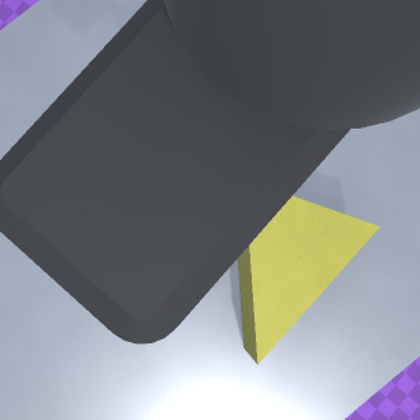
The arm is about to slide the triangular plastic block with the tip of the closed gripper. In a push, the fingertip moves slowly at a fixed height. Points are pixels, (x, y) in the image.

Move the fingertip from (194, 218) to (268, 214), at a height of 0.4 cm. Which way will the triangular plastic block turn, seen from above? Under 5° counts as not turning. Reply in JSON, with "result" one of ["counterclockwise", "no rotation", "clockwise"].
{"result": "clockwise"}
